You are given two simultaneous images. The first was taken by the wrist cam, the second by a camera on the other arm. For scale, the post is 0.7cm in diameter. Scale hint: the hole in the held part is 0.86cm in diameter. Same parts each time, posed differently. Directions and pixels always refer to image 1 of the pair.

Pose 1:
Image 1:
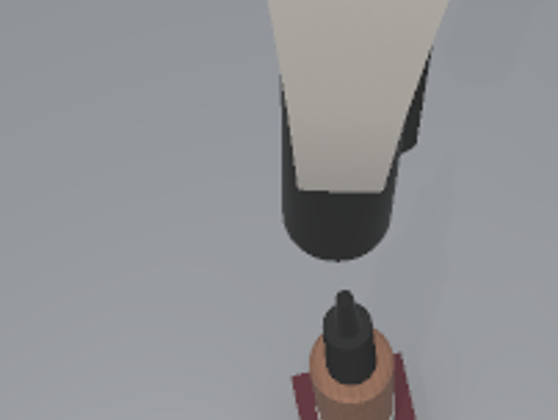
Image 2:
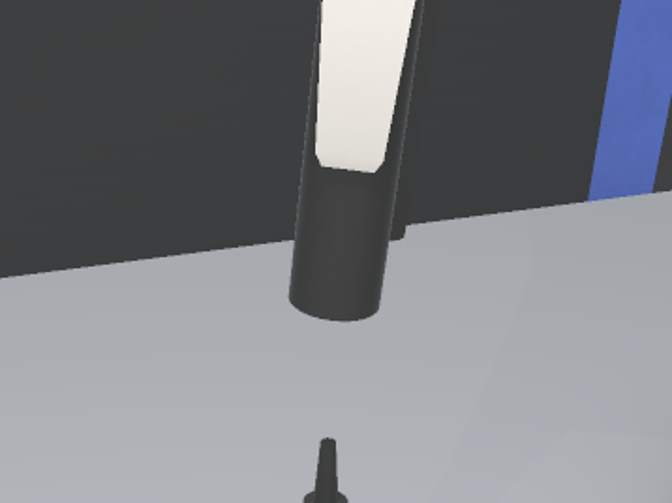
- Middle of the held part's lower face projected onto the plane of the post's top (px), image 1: (343, 278)

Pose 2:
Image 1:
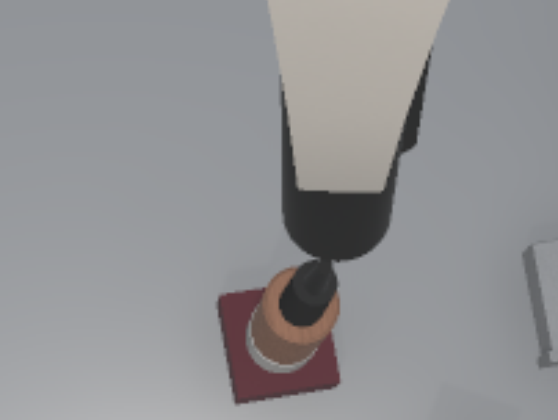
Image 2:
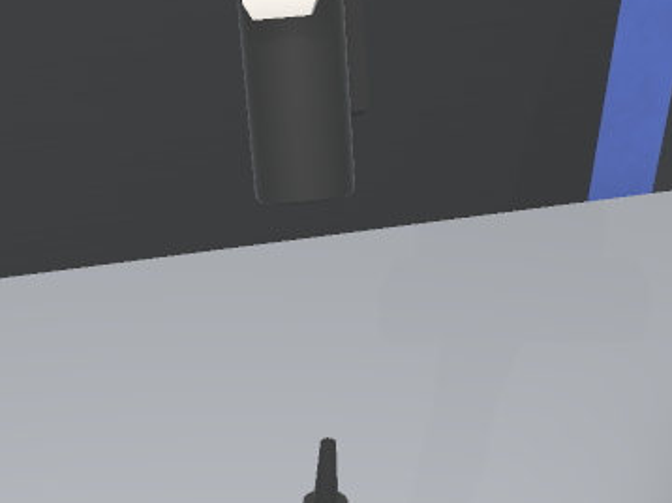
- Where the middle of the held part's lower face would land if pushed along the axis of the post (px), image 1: (296, 283)

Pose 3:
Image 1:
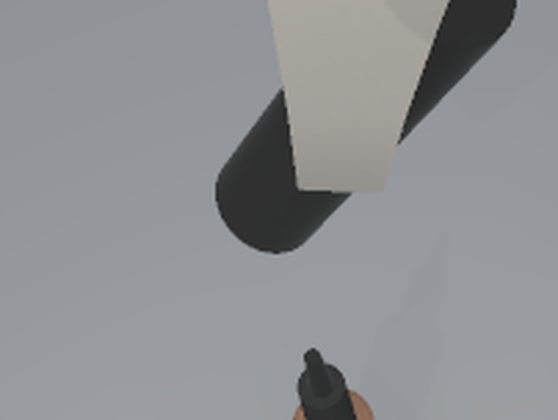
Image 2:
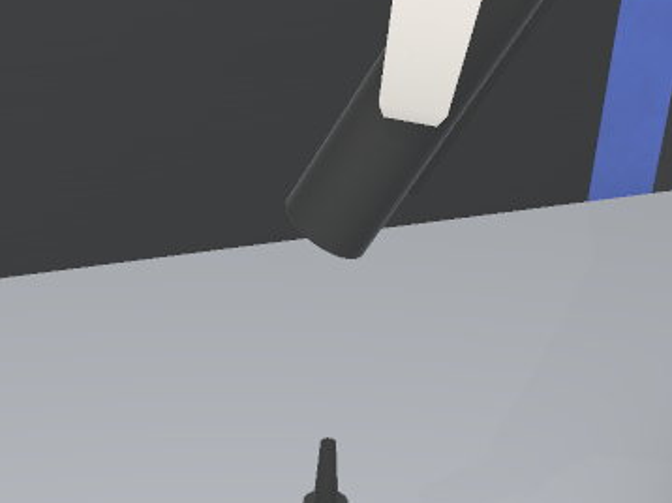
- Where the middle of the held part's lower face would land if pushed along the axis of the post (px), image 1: (298, 311)

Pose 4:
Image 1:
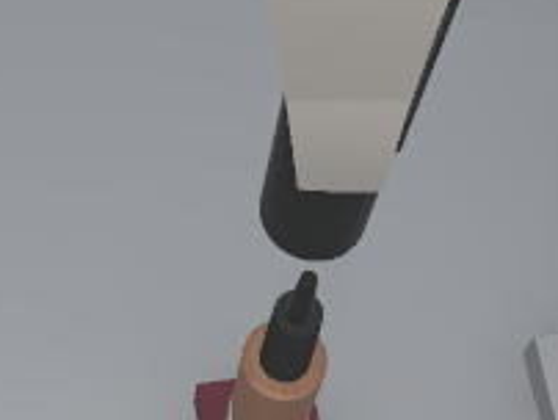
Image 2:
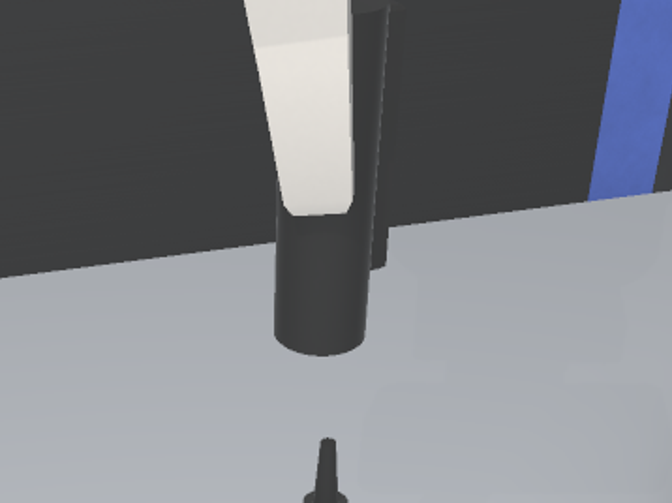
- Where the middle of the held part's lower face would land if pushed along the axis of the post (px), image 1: (294, 277)

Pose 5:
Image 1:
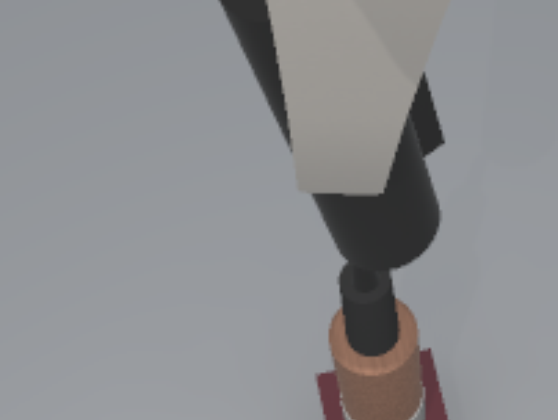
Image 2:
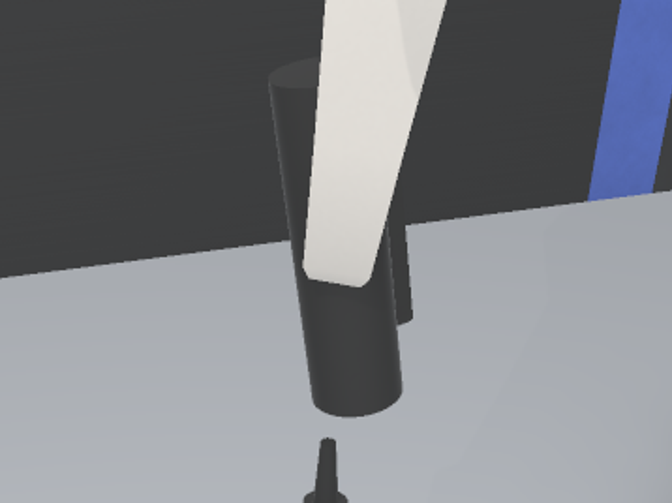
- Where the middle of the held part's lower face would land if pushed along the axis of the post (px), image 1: (391, 265)

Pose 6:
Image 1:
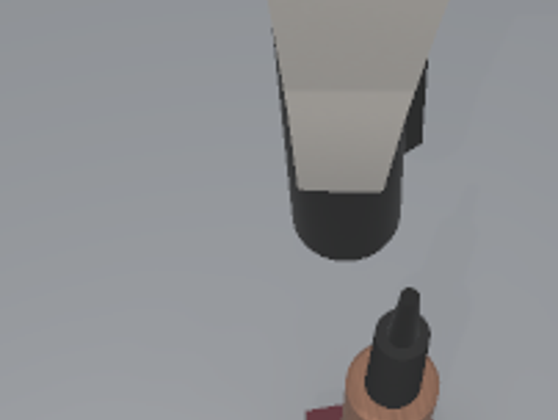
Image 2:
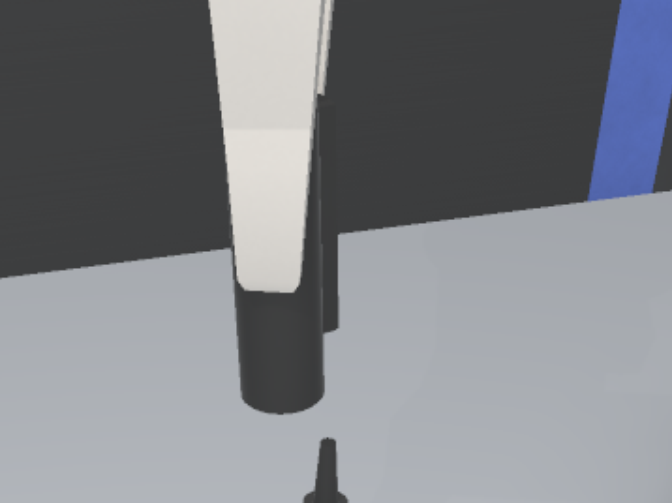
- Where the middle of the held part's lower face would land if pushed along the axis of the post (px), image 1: (345, 221)
